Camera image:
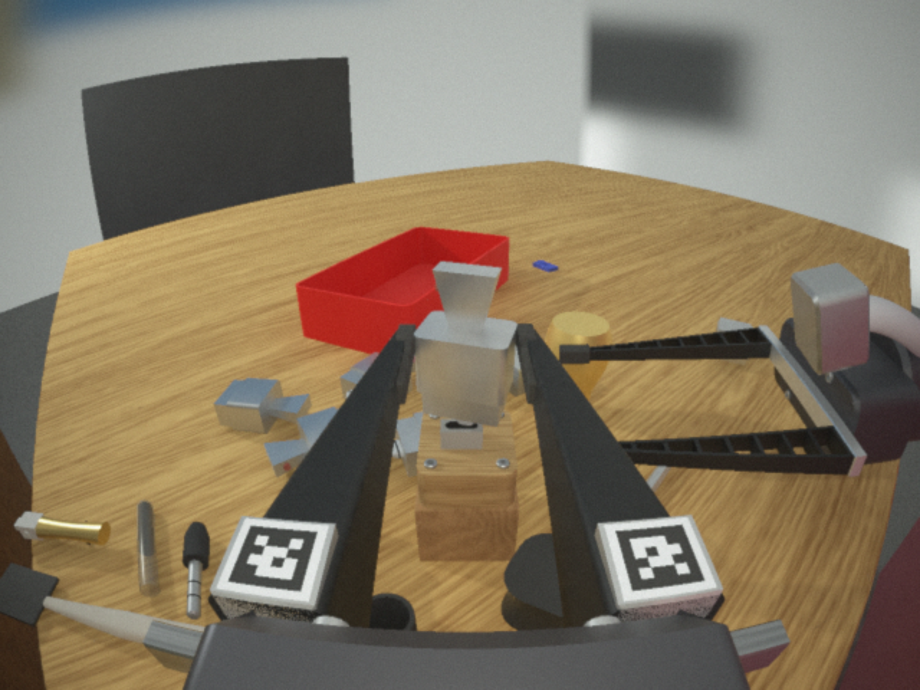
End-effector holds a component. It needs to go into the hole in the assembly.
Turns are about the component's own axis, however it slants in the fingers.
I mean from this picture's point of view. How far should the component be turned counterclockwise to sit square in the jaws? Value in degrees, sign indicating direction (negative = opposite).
16
